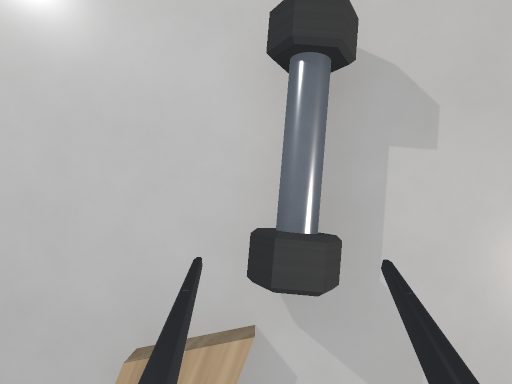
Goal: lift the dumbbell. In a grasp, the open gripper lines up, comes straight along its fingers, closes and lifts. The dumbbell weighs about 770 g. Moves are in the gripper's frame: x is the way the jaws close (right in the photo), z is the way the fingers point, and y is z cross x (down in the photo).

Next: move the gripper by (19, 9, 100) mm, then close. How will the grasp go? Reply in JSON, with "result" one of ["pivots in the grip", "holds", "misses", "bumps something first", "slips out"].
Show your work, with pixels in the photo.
Open fingertips: (262, 167) and (359, 168)
Their height above the table: 20 mm
Way in: clear.
The fingers overlap it by 19 mm from their tips.
Width at the pads: 23 mm
Once gripped, the pads press on it head-on.
Weight: about 770 g
Center of mass: (303, 145)
The pads can hold that.
Answer: {"result": "holds"}

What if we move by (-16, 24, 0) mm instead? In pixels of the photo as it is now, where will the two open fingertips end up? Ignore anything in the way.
(160, 315) and (322, 317)

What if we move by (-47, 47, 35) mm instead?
(121, 292) and (241, 294)

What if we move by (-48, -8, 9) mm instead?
(60, 223) and (231, 225)
